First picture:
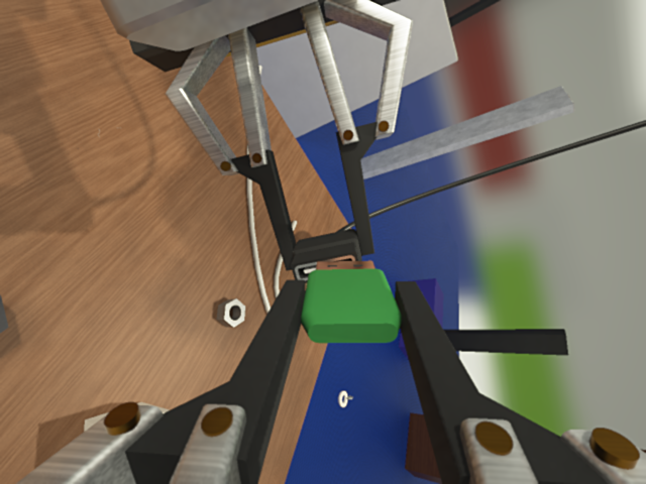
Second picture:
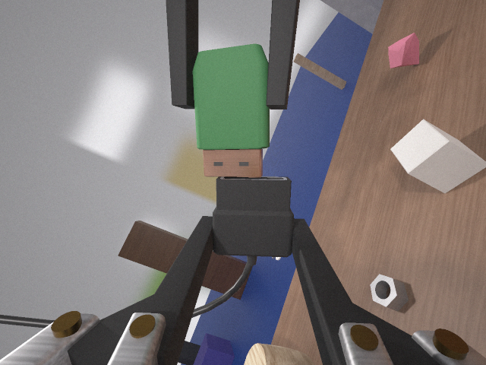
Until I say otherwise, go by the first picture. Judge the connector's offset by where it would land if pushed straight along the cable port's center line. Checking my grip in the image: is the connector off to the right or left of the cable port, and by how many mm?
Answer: Right, 7.8 mm
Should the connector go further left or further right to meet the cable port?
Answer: left
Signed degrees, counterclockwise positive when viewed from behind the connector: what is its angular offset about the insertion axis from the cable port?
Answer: -12
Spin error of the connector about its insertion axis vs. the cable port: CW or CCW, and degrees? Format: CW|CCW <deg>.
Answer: CW 12
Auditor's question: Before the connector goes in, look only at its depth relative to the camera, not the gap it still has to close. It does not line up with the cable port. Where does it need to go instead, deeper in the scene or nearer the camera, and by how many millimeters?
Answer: Deeper in the scene, 1.6 mm
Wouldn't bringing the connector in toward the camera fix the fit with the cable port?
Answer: No
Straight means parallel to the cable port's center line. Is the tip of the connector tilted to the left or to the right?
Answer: The tip is tilted to the left.
